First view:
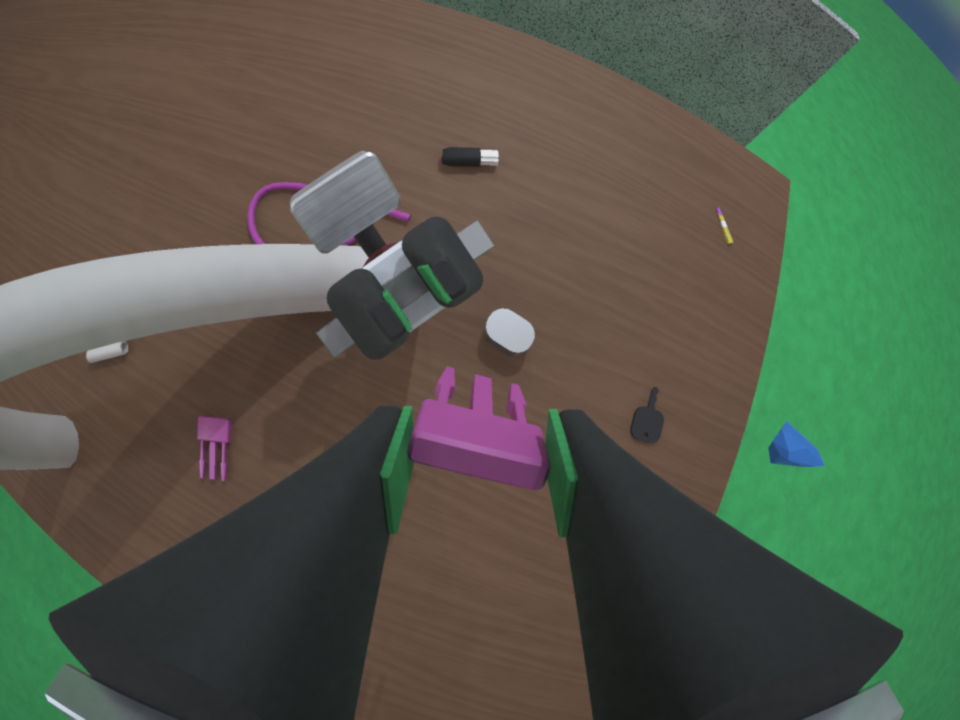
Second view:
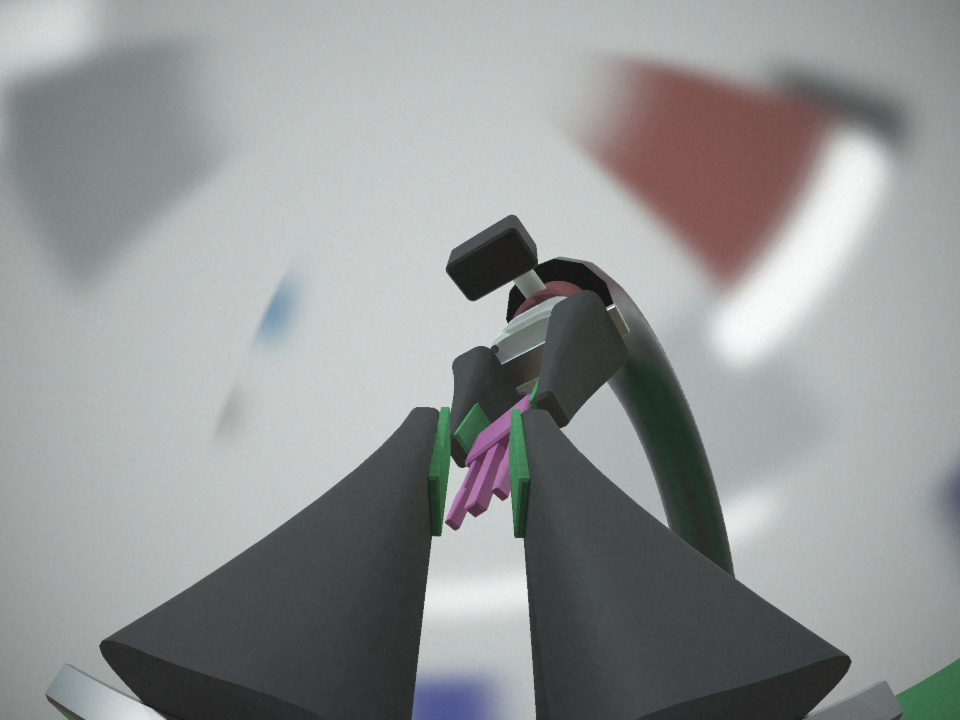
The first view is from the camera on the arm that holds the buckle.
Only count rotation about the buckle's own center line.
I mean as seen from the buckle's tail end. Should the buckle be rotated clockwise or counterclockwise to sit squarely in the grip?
counterclockwise

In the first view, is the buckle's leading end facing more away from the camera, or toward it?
away
